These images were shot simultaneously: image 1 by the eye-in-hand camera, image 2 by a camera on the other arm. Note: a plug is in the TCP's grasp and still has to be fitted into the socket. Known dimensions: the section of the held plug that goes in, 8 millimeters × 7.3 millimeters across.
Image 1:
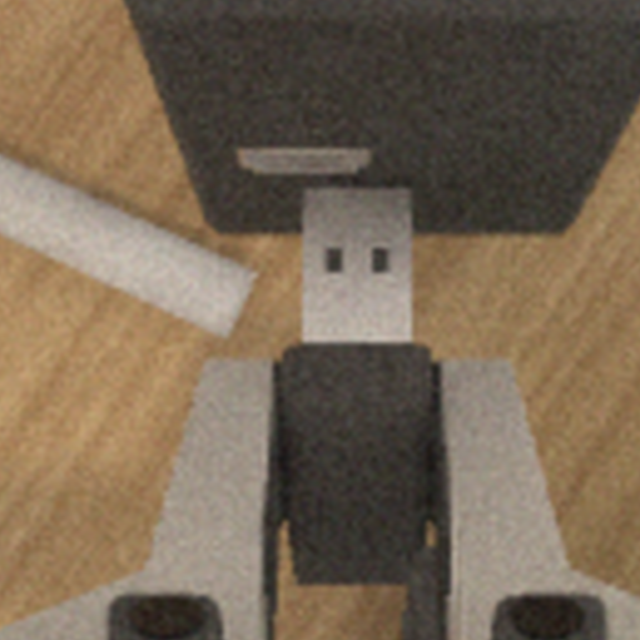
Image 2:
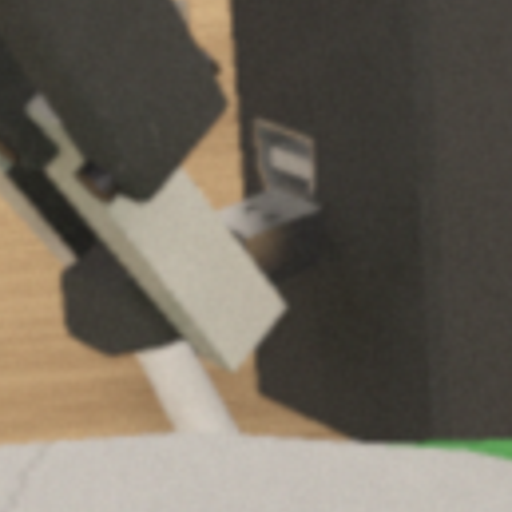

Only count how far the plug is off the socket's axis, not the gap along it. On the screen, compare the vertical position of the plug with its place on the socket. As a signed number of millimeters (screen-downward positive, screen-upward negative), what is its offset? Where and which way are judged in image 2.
+7 mm
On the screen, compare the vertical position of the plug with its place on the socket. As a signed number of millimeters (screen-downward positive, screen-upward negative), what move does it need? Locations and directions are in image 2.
-7 mm
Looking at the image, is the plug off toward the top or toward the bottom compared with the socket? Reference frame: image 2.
It's off toward the bottom of the image.
